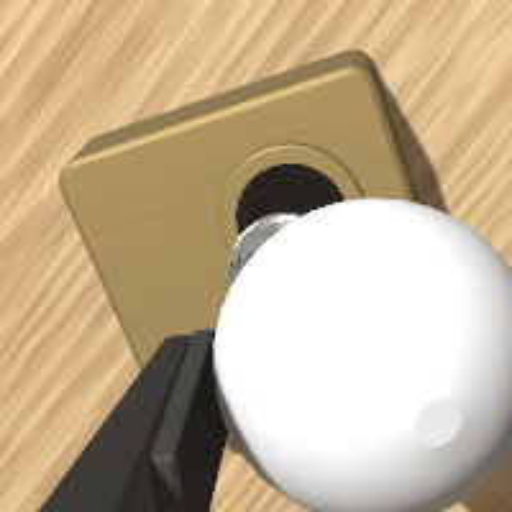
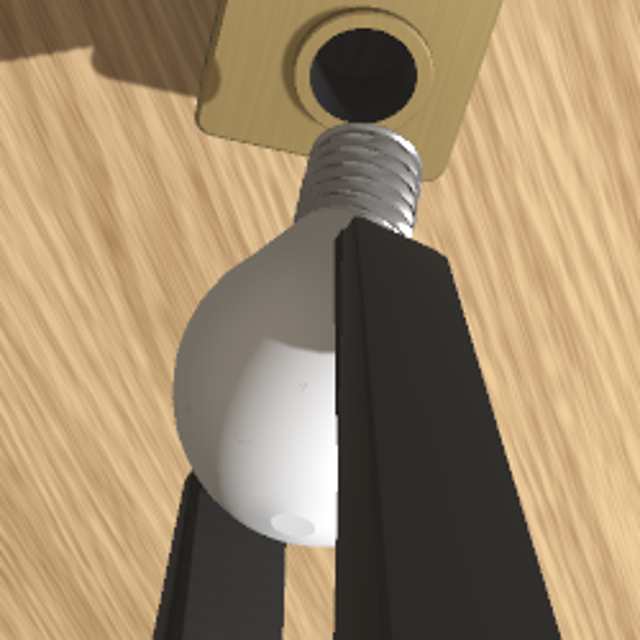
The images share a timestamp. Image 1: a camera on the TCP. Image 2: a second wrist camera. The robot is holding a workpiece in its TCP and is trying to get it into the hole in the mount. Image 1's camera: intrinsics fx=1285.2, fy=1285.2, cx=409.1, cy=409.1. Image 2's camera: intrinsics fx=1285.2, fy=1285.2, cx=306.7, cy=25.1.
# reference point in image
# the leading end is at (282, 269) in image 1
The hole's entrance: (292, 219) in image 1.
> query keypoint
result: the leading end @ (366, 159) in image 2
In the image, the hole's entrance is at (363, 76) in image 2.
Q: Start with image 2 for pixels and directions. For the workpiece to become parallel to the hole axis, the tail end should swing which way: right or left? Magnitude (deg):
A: 11° right
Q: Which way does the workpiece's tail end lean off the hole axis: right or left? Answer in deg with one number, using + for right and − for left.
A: -11
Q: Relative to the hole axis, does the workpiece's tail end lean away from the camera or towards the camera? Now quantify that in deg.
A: 16° away
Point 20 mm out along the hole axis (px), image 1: (284, 256)
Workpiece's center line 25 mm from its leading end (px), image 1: (339, 325)
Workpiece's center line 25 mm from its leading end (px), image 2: (338, 298)
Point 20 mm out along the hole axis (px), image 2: (367, 137)
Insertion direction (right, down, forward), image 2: [0.01, -0.42, 0.91]
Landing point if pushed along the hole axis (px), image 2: (361, 77)
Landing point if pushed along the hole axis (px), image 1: (293, 220)
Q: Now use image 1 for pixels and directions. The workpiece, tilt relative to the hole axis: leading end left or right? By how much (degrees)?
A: 19° left
